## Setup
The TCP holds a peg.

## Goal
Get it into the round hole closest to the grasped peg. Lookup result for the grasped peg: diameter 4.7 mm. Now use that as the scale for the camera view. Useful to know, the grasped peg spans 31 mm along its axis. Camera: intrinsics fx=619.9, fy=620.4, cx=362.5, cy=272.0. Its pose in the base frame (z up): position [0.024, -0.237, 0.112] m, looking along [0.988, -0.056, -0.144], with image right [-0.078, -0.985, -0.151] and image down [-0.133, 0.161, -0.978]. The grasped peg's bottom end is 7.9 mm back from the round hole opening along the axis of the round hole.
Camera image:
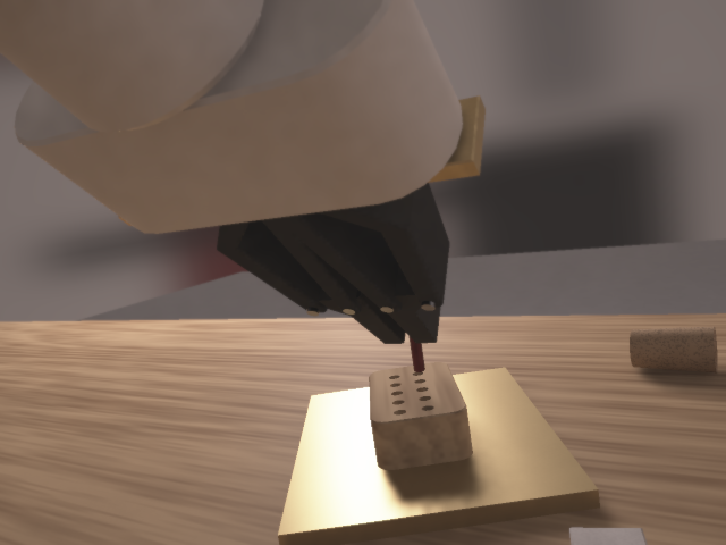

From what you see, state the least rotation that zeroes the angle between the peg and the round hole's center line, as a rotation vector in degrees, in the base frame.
[0, 0, 0]

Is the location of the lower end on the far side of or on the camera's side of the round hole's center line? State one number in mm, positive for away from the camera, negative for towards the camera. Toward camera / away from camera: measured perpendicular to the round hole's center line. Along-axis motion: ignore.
0

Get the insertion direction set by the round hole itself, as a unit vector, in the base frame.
[0.00, 0.00, -1.00]

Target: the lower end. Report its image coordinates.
(419, 371)

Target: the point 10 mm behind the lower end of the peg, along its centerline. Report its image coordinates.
(416, 347)

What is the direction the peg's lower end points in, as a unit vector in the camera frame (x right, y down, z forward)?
[0.15, 0.98, 0.14]

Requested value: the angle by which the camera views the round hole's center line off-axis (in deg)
70°

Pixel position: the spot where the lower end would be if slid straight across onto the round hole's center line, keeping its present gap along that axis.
(419, 371)

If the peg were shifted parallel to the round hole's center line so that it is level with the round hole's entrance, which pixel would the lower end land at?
(422, 389)

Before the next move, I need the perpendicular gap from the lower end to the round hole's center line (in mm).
0 mm
